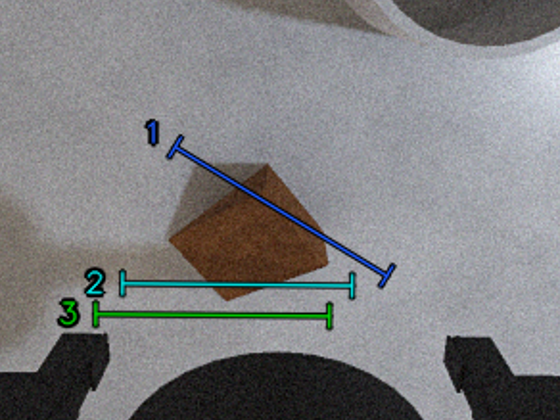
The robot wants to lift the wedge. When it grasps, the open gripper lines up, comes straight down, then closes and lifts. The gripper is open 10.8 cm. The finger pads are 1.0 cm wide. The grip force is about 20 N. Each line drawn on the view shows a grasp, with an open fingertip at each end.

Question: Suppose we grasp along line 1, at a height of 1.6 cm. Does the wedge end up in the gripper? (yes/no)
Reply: yes
